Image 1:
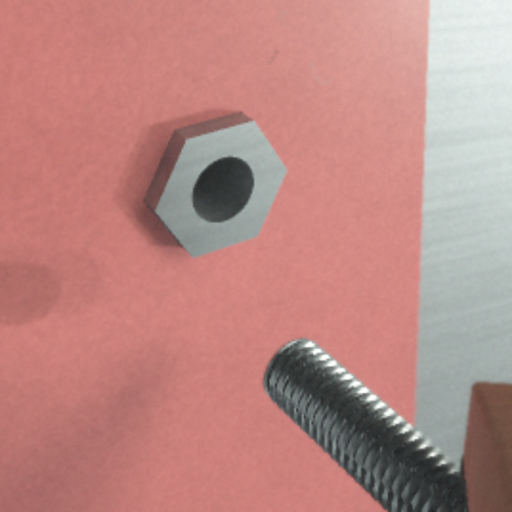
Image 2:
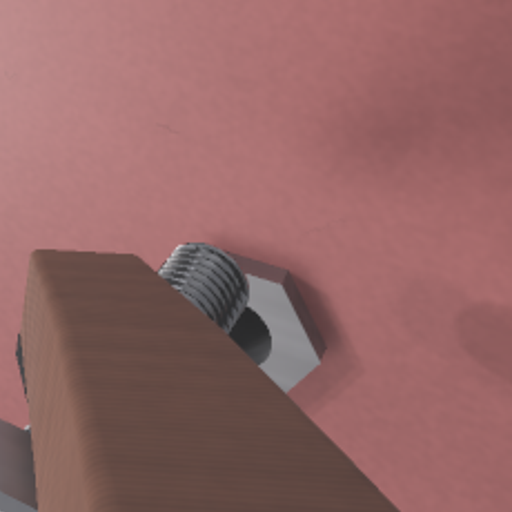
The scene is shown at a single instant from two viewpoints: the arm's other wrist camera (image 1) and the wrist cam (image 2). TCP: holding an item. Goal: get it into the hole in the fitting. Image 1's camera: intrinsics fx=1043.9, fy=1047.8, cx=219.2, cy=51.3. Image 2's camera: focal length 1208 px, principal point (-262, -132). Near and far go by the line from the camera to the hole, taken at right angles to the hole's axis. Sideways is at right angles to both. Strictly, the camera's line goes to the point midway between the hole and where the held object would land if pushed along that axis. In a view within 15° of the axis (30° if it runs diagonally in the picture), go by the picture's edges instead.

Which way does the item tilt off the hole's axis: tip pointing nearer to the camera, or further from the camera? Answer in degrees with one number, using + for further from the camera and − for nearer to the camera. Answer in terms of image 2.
1

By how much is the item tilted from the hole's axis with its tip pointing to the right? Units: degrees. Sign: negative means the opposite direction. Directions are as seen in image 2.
4

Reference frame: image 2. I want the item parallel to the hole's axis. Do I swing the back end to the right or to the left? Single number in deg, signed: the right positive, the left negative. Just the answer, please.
4

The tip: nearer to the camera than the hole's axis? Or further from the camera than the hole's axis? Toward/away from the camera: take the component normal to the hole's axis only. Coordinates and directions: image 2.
Nearer

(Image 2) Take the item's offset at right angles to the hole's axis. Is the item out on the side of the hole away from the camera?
No

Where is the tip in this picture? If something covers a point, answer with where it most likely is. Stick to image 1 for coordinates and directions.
(289, 367)

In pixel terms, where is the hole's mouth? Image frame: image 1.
(223, 189)

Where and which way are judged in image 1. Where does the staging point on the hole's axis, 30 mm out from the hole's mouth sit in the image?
(454, 377)

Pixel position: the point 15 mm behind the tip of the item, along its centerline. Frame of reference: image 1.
(414, 481)

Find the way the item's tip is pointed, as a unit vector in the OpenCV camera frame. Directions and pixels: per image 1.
[-0.55, -0.31, 0.77]

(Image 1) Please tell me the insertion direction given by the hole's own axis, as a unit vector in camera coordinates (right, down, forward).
[-0.49, -0.29, 0.82]

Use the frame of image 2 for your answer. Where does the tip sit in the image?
(208, 279)

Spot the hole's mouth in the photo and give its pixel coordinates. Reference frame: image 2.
(230, 332)

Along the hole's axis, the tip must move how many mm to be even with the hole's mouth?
11 mm

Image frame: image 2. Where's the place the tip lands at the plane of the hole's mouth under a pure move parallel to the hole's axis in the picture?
(247, 208)

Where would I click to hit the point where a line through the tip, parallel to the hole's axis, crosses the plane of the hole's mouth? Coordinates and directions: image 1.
(224, 303)
